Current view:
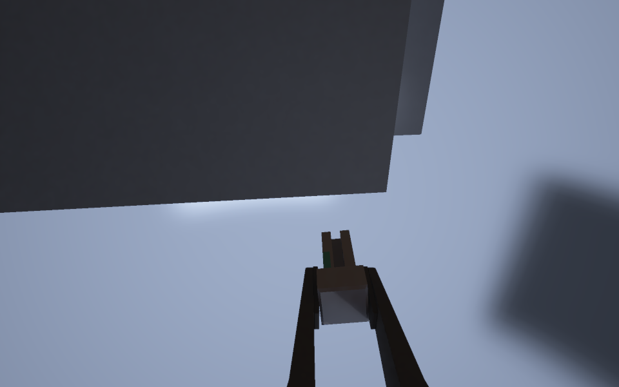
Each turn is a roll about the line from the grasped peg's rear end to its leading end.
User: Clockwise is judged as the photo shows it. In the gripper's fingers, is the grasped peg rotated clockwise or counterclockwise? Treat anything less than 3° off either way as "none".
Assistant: Counterclockwise
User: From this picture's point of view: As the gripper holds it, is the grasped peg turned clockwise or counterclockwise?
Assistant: Counterclockwise
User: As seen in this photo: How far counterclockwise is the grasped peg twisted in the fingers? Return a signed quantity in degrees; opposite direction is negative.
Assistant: 6
